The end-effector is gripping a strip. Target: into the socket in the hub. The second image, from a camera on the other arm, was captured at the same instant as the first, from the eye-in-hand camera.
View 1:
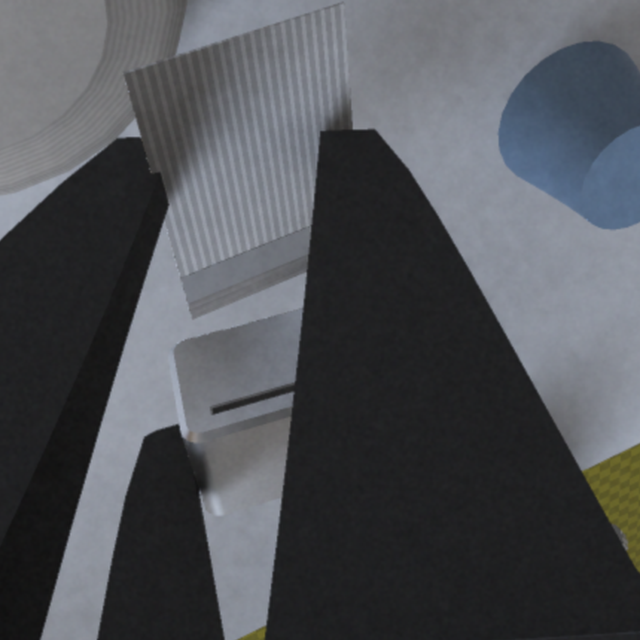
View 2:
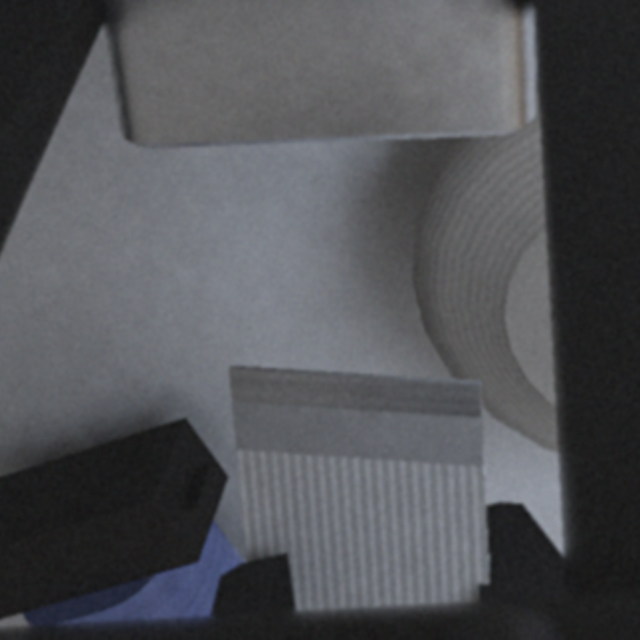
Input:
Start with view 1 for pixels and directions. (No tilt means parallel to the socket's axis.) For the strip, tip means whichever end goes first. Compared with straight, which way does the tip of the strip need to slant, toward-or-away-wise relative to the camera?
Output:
Toward the camera

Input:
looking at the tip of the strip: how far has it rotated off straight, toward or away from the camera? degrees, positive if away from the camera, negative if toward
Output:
+6°

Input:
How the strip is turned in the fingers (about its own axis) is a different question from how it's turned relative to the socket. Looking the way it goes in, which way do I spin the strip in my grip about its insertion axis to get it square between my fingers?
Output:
Clockwise

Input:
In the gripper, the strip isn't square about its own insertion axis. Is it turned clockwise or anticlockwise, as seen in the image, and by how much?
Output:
anticlockwise, 26°

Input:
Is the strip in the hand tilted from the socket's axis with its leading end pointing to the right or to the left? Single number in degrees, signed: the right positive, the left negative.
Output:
-1

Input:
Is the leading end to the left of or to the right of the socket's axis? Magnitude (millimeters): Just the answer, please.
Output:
right, 0.6 mm

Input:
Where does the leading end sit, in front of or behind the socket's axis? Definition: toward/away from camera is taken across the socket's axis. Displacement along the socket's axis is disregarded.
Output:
in front

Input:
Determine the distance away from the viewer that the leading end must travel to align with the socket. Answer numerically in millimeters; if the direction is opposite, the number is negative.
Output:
2.7

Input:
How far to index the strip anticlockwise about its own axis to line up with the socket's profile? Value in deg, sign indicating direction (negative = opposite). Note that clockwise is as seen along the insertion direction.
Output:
-10

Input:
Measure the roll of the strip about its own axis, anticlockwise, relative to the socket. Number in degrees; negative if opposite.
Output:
10
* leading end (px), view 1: (278, 281)
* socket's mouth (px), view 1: (294, 386)
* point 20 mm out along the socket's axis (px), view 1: (279, 308)
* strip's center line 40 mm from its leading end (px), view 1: (246, 85)
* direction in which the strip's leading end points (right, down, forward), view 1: [-0.02, 0.70, 0.72]
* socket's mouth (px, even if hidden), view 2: (339, 121)
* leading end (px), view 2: (353, 374)
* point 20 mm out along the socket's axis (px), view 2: (353, 288)
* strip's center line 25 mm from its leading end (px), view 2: (367, 573)
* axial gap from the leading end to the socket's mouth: 28.9 mm
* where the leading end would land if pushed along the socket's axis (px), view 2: (332, 136)
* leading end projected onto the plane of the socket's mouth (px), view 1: (299, 398)
